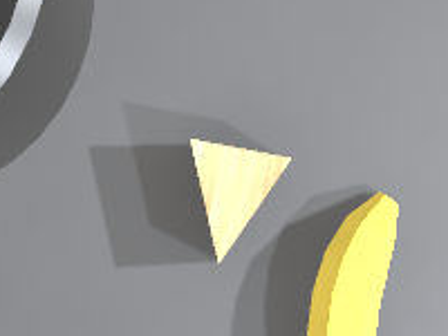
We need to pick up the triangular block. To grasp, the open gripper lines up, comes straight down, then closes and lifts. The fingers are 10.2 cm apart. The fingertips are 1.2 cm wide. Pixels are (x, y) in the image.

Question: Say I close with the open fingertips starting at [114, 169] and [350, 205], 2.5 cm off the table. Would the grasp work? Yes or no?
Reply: Yes
